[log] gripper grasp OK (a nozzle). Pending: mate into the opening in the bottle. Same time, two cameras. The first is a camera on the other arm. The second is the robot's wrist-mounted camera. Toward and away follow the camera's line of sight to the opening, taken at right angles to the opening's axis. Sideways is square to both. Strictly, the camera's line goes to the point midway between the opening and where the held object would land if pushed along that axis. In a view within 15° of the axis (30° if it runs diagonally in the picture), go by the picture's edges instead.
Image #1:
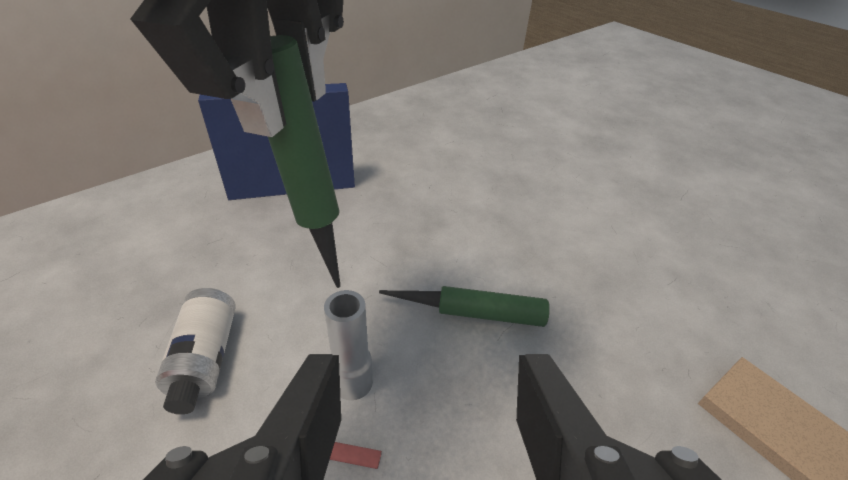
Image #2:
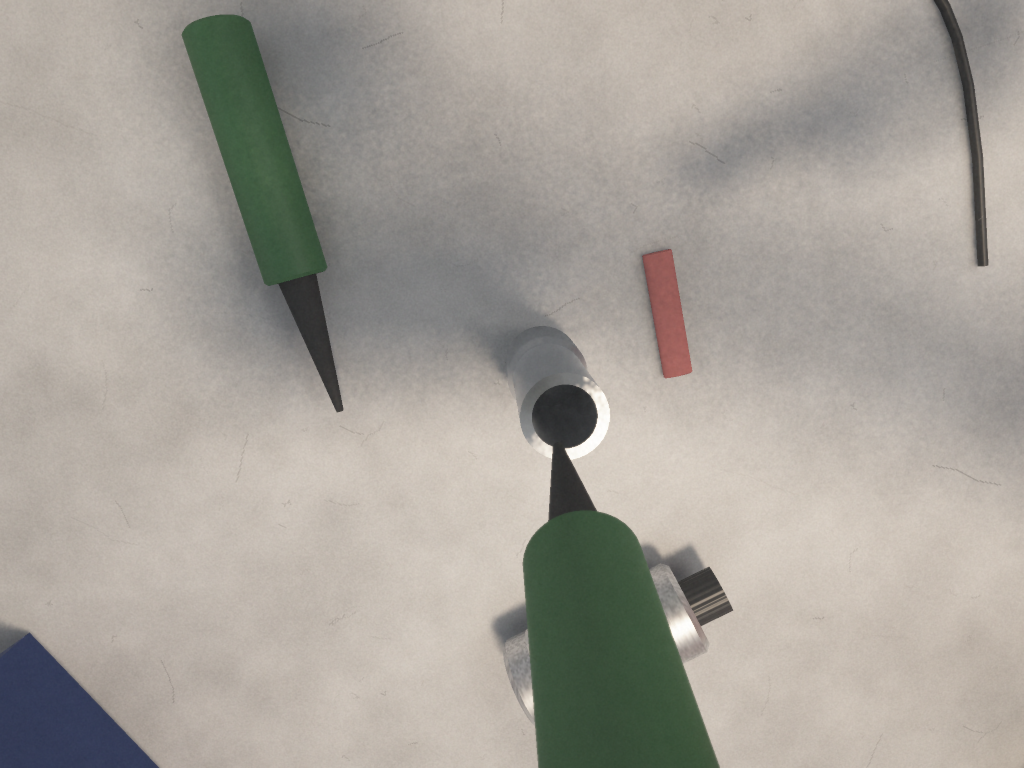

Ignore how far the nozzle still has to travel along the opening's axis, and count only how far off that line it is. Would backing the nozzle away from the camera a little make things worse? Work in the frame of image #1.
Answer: Yes
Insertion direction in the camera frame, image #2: [-0.03, -0.20, 0.98]
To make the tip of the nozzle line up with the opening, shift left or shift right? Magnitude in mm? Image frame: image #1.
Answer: 2.1 mm right
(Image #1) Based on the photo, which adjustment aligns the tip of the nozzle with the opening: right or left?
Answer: Right
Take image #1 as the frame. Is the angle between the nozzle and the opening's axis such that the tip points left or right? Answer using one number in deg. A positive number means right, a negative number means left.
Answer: 6.9
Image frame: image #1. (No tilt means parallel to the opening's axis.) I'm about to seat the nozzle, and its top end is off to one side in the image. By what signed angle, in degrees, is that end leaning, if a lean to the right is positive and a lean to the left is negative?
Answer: -6.9°
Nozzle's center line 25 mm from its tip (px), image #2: (569, 503)
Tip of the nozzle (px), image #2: (558, 447)
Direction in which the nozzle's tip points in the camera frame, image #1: [0.09, 0.77, 0.63]
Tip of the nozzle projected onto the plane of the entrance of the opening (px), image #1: (339, 299)
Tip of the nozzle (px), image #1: (338, 286)
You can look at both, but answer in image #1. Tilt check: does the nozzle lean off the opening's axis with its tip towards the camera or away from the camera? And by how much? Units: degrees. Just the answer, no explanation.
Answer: 4.8° towards
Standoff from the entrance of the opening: 10.4 mm
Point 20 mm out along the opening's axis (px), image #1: (341, 279)
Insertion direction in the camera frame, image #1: [-0.05, 0.74, 0.67]
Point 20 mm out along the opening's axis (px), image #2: (574, 440)
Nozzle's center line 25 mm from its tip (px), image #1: (327, 248)
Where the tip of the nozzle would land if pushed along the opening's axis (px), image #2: (553, 434)
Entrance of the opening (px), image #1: (344, 305)
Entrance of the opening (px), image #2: (564, 416)
